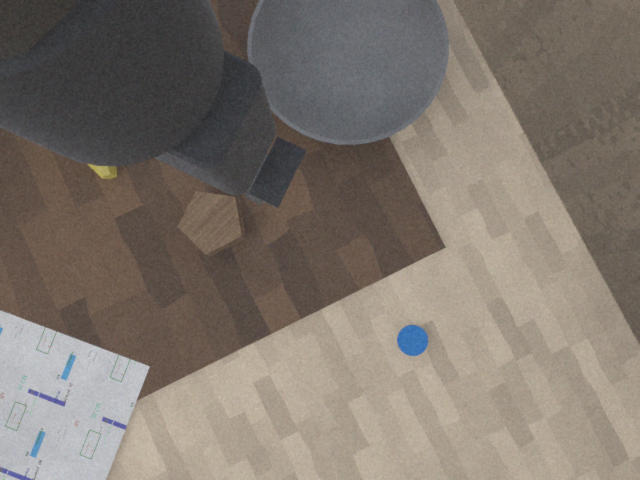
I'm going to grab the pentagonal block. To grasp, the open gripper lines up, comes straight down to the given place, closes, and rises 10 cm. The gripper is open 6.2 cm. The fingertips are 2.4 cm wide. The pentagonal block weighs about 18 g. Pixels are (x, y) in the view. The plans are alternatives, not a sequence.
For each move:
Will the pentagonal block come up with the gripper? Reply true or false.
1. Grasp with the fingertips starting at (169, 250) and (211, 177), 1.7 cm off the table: true
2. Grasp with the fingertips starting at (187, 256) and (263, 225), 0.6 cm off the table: true
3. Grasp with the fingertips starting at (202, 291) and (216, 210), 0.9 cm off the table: false
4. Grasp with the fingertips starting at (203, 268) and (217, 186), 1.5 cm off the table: true
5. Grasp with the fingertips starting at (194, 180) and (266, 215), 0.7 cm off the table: true
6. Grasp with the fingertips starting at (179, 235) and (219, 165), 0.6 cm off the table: true
